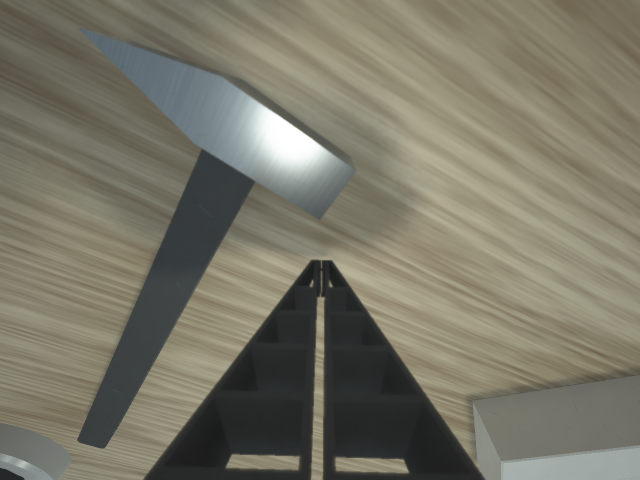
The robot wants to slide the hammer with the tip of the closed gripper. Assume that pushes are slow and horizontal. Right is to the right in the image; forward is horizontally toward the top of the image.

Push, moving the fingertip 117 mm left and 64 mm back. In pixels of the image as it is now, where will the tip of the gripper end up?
(117, 356)

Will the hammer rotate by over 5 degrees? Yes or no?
Yes
